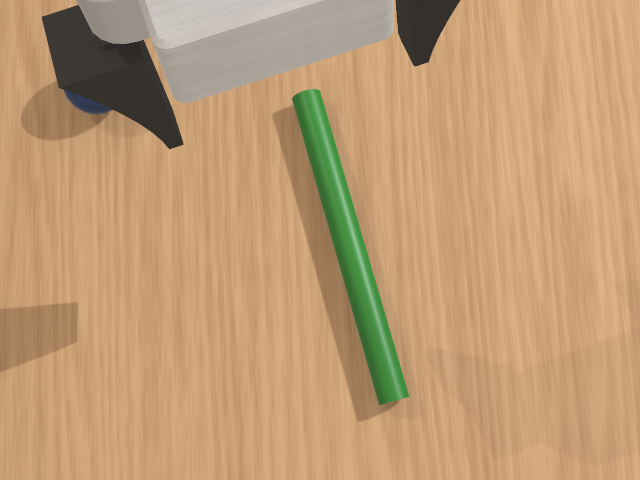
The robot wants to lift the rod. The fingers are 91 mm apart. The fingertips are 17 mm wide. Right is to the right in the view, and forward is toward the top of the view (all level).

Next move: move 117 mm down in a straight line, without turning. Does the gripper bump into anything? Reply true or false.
false
